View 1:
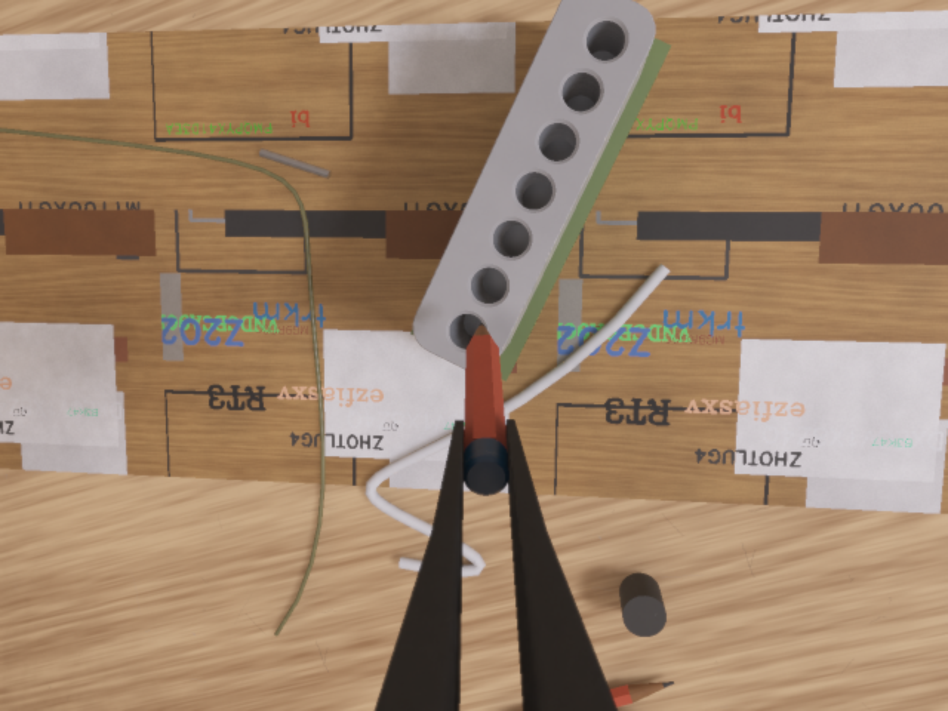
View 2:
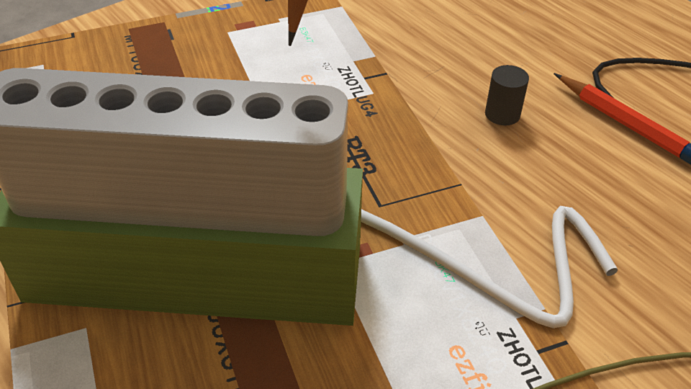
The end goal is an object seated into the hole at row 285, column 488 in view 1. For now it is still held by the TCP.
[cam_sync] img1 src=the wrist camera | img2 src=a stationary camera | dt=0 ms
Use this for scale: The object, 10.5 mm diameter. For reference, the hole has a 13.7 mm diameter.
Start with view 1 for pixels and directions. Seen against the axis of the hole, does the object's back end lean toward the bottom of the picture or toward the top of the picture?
Down
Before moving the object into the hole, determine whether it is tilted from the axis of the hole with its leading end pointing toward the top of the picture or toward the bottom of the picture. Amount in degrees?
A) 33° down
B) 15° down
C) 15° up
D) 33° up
C
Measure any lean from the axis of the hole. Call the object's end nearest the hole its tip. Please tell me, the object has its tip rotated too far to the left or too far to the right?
Too far to the left.
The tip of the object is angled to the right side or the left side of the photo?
It is angled to the left side.
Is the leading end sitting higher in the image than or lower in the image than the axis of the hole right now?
Lower
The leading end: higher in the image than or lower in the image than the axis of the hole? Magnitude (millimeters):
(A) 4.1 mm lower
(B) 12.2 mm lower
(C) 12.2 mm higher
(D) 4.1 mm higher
B
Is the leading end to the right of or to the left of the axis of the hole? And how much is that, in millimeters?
Right, 0.3 mm
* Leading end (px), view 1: [481, 323]
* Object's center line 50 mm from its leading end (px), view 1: [483, 382]
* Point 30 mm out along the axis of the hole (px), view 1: [478, 289]
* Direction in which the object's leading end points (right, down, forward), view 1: [0.00, -0.37, 0.93]
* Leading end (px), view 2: [289, 45]
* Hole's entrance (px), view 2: [262, 105]
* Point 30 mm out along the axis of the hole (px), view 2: [257, 40]
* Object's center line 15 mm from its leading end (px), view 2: [296, 6]
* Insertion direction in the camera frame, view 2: [-0.01, 0.69, 0.72]
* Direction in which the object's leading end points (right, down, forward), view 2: [-0.20, 0.81, 0.55]
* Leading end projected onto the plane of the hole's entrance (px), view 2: [292, 98]
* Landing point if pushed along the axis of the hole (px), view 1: [489, 318]
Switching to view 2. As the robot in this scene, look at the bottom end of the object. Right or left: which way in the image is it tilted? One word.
left
